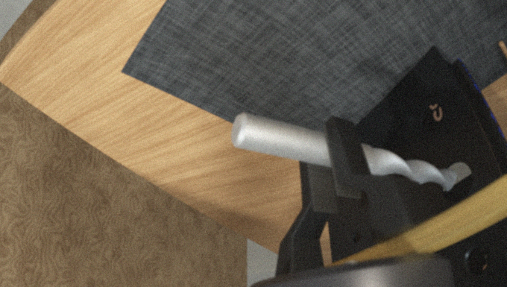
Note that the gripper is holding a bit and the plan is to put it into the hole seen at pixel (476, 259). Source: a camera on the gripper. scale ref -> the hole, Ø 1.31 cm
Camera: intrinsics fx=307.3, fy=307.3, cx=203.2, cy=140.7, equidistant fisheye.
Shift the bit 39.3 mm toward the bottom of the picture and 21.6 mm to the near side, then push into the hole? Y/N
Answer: Yes. It's already straight, so go ahead.
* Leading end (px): (451, 181)
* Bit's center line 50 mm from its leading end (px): (397, 167)
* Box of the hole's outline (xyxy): [466, 246, 487, 272]
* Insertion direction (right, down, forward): [0.96, 0.20, 0.21]
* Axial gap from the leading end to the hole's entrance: 3.6 mm
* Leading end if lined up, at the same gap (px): (474, 260)
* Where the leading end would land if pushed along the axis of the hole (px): (454, 181)
